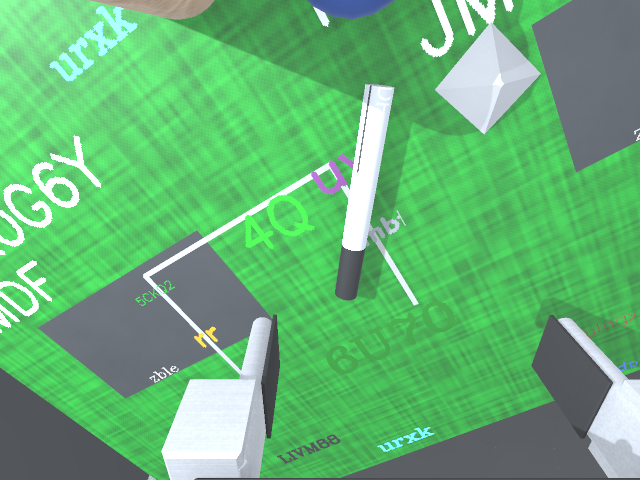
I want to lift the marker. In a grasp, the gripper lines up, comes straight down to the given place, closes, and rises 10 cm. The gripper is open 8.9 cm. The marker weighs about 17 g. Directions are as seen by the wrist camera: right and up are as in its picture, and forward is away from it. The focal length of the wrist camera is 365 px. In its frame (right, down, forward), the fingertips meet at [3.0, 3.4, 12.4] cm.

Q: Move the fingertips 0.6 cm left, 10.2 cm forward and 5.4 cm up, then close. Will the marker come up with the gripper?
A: No

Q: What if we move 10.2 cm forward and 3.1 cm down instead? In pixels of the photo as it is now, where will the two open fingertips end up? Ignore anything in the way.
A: [297, 345] and [440, 345]
